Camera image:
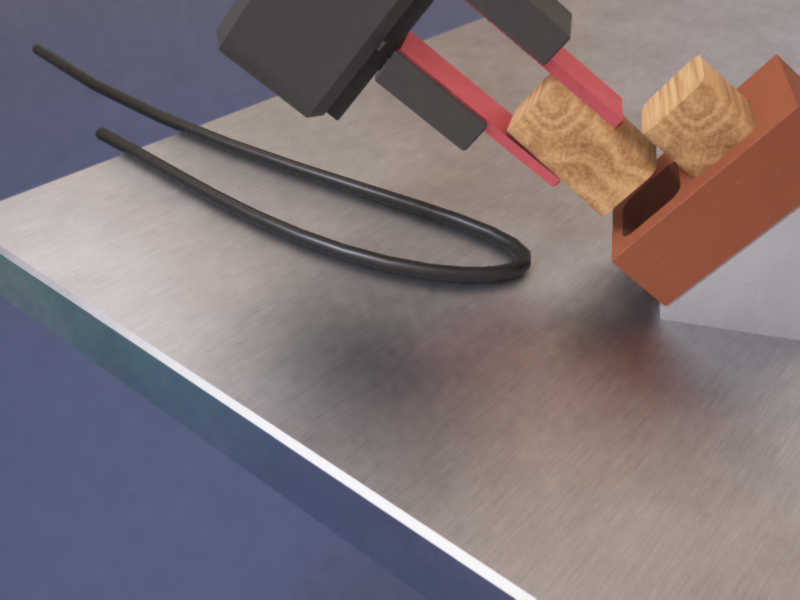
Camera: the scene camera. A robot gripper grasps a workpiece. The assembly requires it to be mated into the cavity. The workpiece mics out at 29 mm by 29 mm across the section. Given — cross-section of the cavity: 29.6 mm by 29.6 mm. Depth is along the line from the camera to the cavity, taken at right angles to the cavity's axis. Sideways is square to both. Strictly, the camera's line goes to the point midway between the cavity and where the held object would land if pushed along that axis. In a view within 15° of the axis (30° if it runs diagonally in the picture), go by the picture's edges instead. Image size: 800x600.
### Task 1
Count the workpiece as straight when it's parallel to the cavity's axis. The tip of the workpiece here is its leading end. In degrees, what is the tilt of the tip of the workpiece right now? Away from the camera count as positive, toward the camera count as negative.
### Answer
-3°
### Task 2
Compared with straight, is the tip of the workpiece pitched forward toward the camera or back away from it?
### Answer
The tip is pitched forward toward the camera.
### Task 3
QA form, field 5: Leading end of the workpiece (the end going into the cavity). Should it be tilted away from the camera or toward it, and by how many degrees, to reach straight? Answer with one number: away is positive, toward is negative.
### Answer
3°
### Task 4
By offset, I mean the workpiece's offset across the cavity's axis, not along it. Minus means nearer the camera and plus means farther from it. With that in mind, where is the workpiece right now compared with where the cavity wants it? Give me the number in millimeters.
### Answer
+5 mm
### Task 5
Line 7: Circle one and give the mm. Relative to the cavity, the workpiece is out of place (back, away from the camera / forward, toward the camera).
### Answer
Back, away from the camera, 5 mm
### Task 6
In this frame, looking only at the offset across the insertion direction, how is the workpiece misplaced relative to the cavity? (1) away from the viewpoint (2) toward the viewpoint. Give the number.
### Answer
1
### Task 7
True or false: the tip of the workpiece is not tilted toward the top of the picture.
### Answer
True
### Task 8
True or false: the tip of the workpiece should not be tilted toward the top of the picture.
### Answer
False
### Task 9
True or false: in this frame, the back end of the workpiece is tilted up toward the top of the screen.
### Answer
True
